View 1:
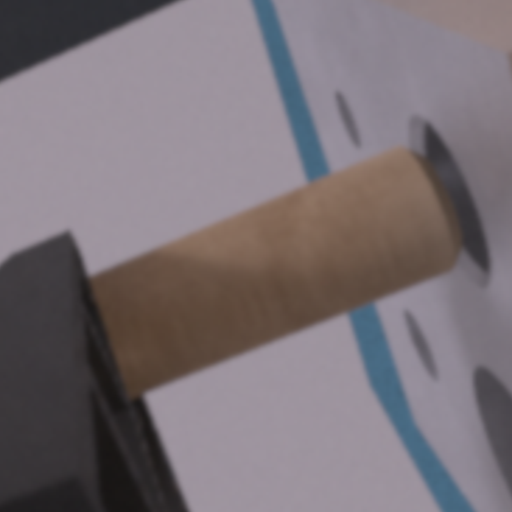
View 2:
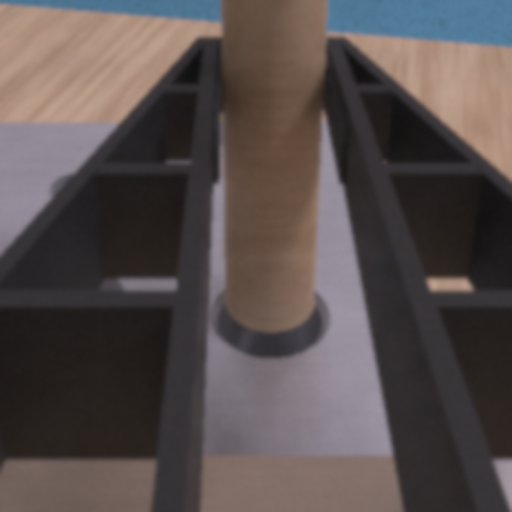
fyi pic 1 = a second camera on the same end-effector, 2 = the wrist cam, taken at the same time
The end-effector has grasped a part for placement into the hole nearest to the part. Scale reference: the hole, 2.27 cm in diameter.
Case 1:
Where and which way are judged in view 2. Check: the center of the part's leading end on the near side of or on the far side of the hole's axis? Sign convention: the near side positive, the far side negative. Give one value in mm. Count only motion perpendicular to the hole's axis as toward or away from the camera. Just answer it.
-1
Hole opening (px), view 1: (447, 201)
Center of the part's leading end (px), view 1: (437, 203)
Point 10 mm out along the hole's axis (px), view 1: (377, 230)
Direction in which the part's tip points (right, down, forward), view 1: [0.91, -0.38, -0.16]
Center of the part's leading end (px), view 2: (269, 307)
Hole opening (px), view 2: (269, 314)
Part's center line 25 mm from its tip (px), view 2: (271, 210)
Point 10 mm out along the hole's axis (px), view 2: (270, 277)
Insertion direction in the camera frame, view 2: [0.00, 0.91, 0.42]
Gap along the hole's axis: 1 mm
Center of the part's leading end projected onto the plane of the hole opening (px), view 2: (269, 311)
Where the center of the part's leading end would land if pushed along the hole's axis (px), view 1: (445, 200)
